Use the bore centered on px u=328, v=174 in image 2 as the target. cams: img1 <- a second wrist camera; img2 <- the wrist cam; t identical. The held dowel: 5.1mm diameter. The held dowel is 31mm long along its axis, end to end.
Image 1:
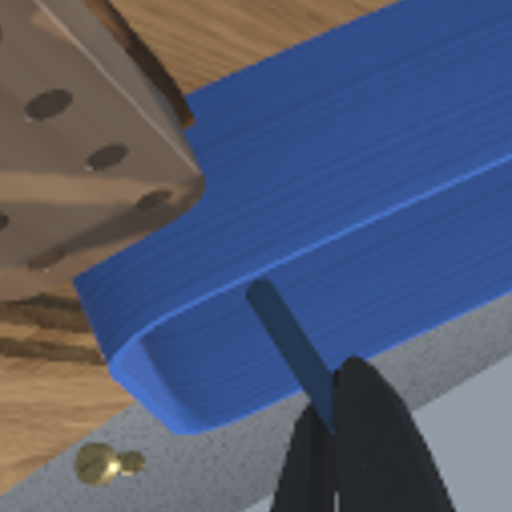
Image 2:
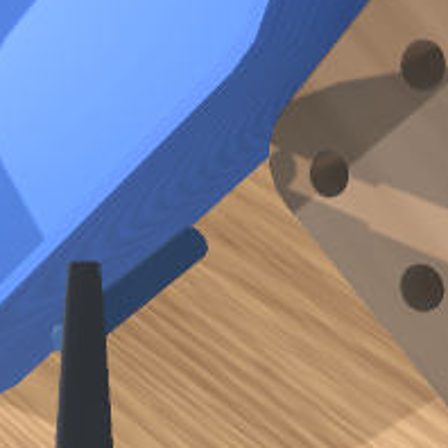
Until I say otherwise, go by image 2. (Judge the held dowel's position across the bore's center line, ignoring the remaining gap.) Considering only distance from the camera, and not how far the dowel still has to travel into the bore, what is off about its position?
It is too far from the camera
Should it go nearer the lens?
Yes
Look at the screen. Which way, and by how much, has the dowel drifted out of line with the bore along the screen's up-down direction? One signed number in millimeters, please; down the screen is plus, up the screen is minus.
+5.1 mm
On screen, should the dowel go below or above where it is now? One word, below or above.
above
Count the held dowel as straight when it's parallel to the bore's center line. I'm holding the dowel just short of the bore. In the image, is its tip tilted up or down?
Up
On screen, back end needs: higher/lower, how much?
Higher, 17°
